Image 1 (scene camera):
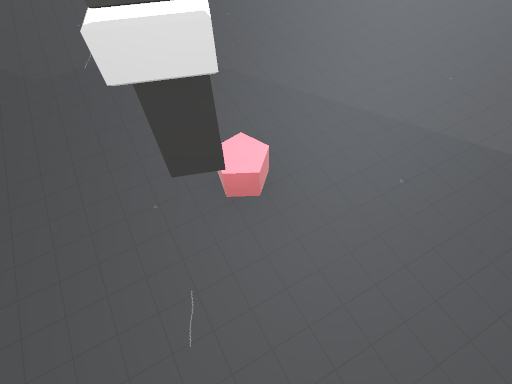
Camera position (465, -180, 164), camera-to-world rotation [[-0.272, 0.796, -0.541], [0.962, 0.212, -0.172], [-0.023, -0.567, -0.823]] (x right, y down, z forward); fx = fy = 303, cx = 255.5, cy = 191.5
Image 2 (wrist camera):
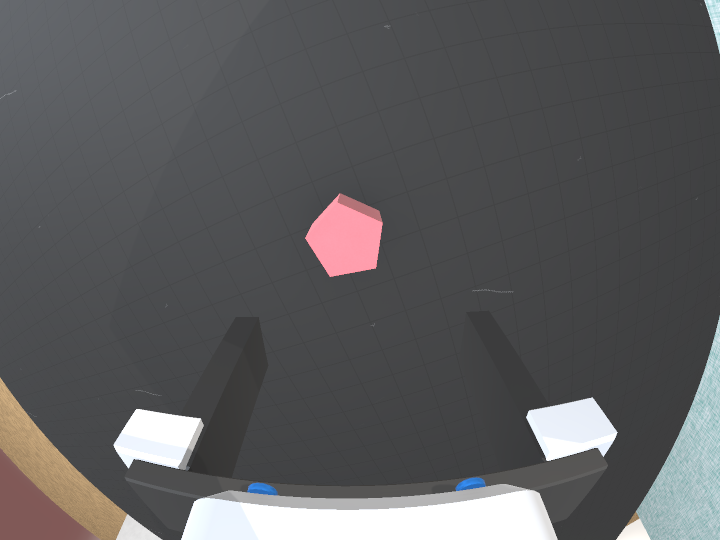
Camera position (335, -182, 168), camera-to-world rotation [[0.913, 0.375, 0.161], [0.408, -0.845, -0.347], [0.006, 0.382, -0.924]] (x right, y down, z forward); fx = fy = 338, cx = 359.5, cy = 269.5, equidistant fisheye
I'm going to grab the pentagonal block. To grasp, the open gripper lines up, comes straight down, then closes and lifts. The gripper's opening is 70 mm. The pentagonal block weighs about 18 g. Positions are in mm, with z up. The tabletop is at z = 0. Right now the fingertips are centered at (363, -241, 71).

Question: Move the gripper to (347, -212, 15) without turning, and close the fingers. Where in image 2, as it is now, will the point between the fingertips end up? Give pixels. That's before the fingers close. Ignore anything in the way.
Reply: (355, 208)

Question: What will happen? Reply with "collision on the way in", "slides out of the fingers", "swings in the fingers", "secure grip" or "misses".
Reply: secure grip

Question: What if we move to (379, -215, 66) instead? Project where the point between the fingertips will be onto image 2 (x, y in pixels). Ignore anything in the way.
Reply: (435, 288)

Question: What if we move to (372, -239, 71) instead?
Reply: (388, 341)

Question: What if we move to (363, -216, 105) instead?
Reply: (411, 338)

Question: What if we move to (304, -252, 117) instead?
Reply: (129, 383)
